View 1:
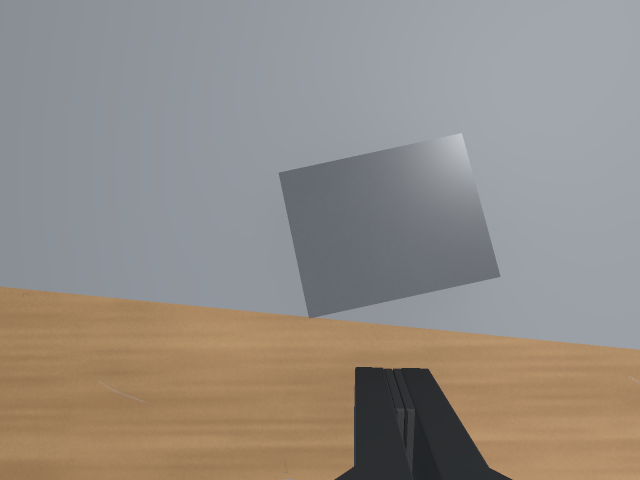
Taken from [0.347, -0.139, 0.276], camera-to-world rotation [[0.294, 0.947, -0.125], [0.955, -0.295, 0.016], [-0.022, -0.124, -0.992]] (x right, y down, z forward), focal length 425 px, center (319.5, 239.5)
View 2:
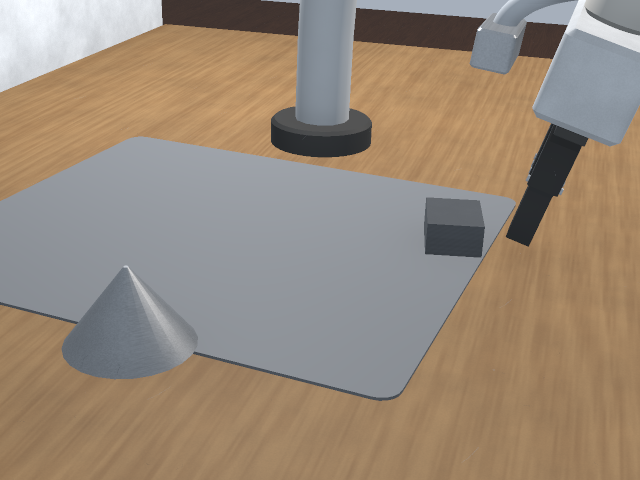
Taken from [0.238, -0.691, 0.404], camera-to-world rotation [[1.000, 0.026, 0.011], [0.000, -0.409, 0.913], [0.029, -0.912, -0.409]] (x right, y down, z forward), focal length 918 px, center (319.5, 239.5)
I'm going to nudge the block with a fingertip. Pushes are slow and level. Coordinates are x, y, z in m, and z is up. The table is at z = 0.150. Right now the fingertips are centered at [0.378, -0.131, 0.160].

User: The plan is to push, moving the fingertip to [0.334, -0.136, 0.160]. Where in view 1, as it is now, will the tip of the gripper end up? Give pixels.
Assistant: [323, 245]

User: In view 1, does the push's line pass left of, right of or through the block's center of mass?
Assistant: Left of it

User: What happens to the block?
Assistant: It slides, and turns clockwise by about 40° (seen from above).
